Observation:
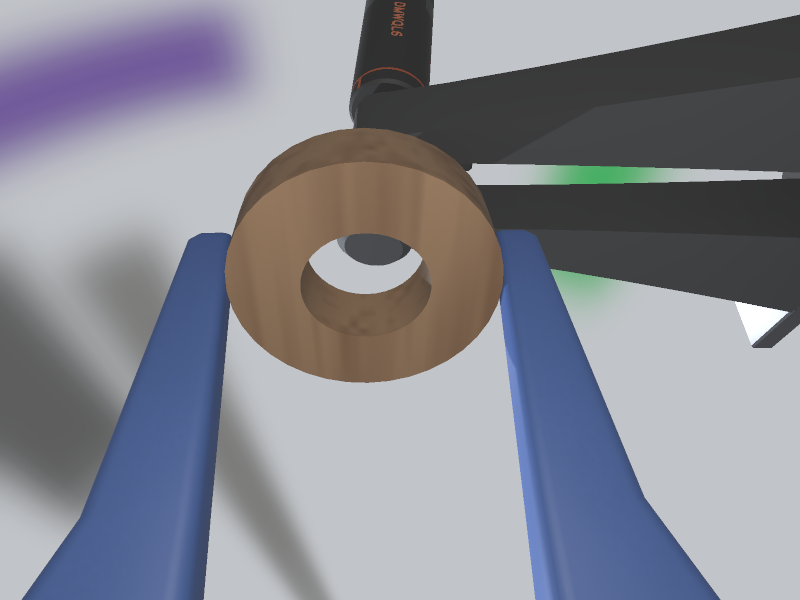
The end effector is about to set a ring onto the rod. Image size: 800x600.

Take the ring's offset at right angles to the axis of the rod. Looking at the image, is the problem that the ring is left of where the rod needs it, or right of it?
It's left of it.
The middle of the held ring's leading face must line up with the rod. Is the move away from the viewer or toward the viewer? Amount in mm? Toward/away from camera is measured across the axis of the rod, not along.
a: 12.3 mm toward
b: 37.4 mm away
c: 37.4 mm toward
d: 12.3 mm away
d
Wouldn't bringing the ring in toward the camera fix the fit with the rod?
No
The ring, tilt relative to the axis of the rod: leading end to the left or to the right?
Left
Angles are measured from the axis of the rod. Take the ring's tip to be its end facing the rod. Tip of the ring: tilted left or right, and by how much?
Left by 4°
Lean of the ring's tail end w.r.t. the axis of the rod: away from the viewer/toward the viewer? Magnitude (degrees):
Toward, 19 degrees
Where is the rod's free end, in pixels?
x=373, y=248
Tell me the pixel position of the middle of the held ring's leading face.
x=365, y=247
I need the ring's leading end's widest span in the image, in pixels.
254 px
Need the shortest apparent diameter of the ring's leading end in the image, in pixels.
211 px
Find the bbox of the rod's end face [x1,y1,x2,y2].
[344, 229, 402, 265]
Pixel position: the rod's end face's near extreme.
x=375, y=230
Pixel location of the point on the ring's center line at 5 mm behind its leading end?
x=366, y=267
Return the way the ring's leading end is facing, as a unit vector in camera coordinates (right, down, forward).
[-0.05, -0.63, 0.77]
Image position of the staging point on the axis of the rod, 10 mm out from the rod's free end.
x=368, y=296
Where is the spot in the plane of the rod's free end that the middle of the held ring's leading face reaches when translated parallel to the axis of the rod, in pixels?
x=371, y=199
